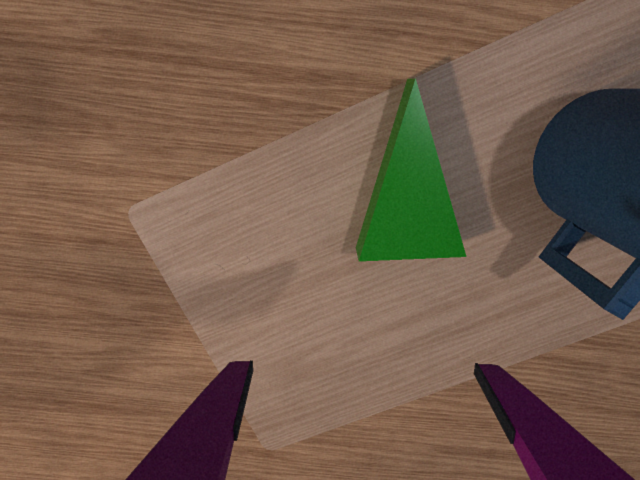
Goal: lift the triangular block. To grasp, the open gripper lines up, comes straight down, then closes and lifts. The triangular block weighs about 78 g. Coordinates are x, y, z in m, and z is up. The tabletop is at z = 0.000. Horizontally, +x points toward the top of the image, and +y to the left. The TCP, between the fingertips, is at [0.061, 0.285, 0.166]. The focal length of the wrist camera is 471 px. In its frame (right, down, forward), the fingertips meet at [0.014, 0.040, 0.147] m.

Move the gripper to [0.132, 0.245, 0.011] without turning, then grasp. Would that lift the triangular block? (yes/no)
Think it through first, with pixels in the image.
Open fingertips: [352, 107] and [471, 109]
Their height above the table: 0.011 m
Way in: clear.
The fingers overlap it by 0.015 m from their tips.
Width at the pads: 0.011 m
Once gripped, the pads press on it about 15° from head-on.
Weight: about 78 g
Center of mass: [409, 198], 0.053 m horizontally from the middle of where it's gripped
The pads can hold that.
Answer: yes
